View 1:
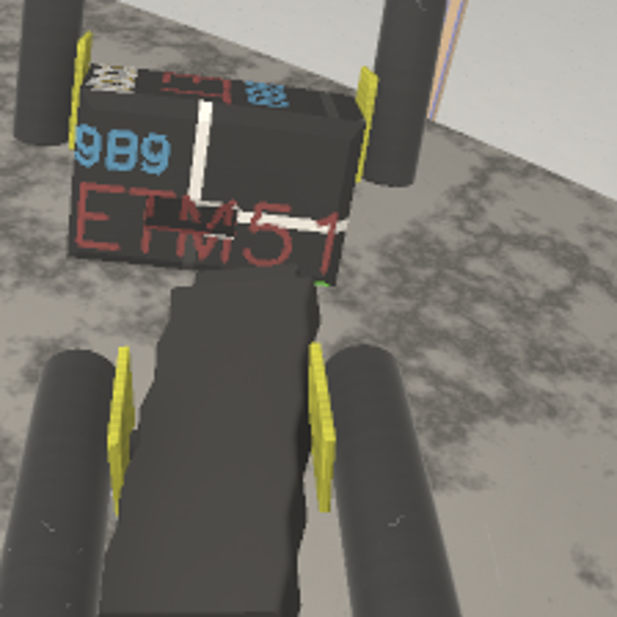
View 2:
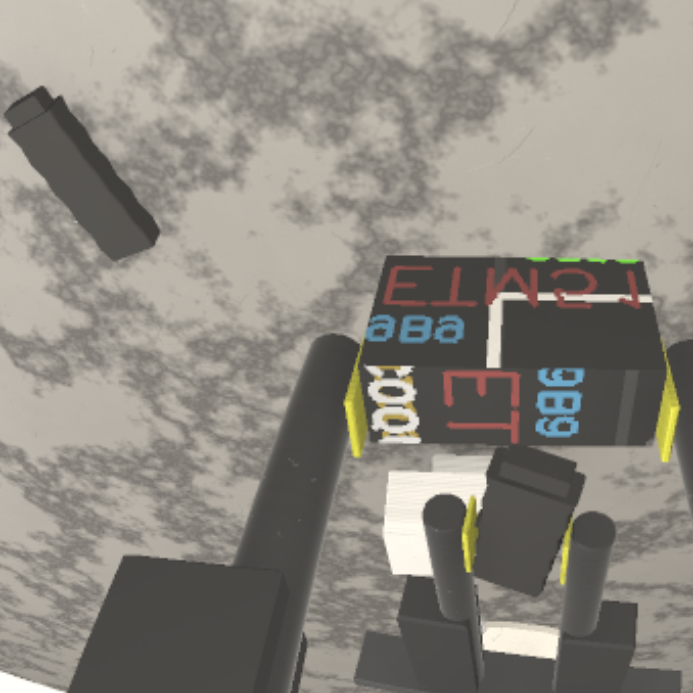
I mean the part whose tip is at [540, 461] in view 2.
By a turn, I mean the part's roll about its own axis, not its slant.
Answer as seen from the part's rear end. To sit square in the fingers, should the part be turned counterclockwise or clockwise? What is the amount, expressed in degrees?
9.5 degrees clockwise
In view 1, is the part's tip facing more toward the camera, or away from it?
Away
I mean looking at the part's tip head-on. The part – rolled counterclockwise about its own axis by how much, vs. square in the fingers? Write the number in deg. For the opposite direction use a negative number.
-9.5
